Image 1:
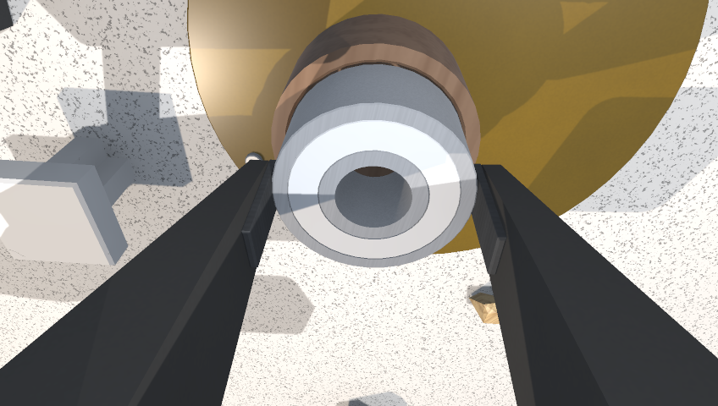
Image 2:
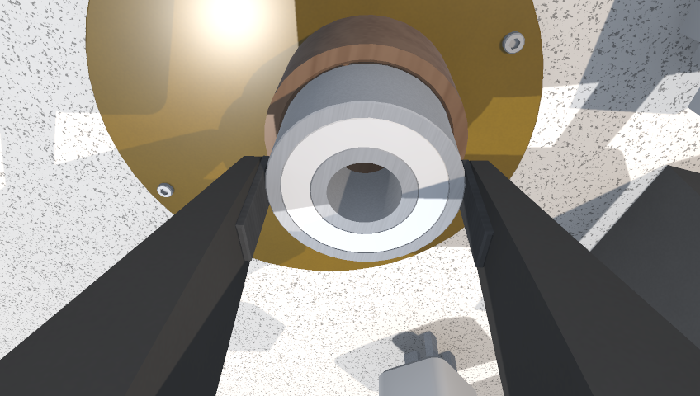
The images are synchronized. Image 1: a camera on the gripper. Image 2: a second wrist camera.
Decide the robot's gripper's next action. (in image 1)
It's lined up and straight, so guide it straight in.
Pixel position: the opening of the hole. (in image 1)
(374, 149)
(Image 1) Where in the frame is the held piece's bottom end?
(374, 149)
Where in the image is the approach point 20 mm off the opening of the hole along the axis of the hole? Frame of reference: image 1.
(373, 194)
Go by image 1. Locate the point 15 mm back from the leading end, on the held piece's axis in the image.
(373, 182)
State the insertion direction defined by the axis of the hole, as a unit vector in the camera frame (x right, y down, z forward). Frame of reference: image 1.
[0.04, -0.62, 0.79]
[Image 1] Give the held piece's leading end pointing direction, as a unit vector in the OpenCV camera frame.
[0.04, -0.62, 0.78]
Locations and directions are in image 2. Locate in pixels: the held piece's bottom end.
(365, 146)
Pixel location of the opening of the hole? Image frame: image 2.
(365, 146)
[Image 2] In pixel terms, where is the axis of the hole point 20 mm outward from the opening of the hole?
(364, 191)
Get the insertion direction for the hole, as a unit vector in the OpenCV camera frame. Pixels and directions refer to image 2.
[0.04, -0.62, 0.79]
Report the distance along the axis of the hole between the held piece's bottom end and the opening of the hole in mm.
0 mm
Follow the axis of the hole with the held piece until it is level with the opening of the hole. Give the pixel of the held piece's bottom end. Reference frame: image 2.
(365, 146)
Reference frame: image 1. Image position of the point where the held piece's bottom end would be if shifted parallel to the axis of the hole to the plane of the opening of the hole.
(374, 149)
